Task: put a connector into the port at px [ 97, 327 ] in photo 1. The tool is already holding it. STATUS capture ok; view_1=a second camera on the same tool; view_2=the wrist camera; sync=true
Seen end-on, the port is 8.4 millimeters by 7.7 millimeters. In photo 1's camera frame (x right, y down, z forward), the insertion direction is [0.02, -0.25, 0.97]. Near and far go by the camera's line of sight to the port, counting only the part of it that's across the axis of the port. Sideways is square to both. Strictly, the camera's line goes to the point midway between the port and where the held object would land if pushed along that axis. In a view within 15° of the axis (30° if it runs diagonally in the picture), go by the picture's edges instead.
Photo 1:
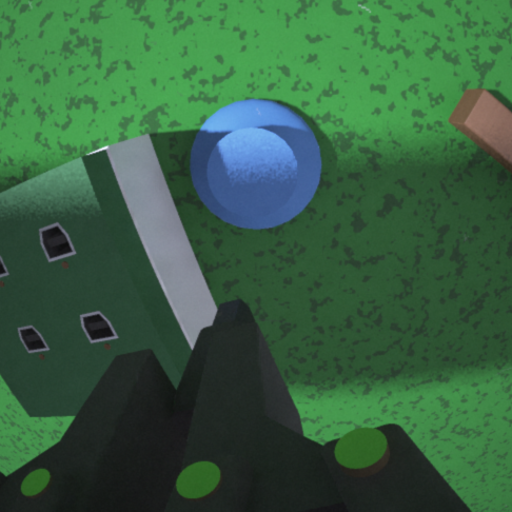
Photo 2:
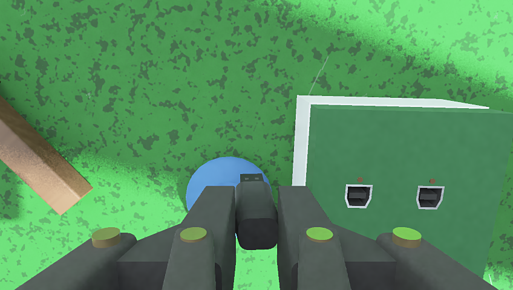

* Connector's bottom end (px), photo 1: (235, 312)
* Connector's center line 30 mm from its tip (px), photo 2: (256, 219)
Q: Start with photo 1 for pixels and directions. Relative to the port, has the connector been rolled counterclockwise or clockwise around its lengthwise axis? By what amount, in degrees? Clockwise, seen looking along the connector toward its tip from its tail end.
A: Counterclockwise, 2 degrees
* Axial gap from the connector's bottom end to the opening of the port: 0 mm
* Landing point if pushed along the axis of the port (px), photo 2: (251, 182)
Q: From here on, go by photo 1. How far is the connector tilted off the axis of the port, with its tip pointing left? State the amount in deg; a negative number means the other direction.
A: -2
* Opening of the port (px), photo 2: (358, 196)
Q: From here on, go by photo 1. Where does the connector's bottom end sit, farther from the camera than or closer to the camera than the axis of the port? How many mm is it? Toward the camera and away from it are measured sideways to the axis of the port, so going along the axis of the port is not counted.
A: Closer, 26 mm
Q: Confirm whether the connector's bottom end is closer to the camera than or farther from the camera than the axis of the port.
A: Closer
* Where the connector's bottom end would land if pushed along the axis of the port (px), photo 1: (235, 312)
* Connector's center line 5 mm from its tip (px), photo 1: (232, 323)
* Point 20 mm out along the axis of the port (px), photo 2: (378, 220)
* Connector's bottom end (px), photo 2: (251, 182)
